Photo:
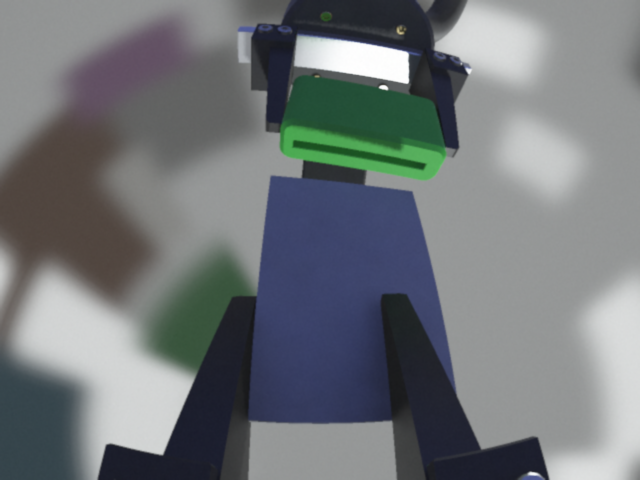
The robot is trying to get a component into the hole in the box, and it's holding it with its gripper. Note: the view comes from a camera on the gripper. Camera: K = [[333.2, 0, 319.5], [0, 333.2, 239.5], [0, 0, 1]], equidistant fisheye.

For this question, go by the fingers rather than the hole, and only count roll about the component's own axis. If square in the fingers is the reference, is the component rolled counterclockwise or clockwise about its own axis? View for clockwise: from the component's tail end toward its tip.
Clockwise
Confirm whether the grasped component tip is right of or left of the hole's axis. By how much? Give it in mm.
Left, 5 mm
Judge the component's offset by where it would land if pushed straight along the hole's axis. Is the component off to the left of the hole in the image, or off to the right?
It's off to the left.
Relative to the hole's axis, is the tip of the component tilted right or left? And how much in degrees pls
Left, 6°
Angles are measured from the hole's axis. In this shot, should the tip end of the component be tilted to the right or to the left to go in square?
It should be tilted to the right.
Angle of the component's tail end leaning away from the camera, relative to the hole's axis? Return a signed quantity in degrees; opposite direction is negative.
-6
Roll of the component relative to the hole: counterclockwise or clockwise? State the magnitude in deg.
Clockwise, 1°
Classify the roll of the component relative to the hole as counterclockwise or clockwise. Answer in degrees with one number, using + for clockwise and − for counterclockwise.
1
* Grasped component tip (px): x=343, y=185
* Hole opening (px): x=360, y=154
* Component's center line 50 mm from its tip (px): x=356, y=346
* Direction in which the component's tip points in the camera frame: [-0.02, -0.79, 0.61]
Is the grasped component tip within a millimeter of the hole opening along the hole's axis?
No
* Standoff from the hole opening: 14 mm
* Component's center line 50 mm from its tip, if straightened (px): x=331, y=351
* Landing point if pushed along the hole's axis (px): x=345, y=154
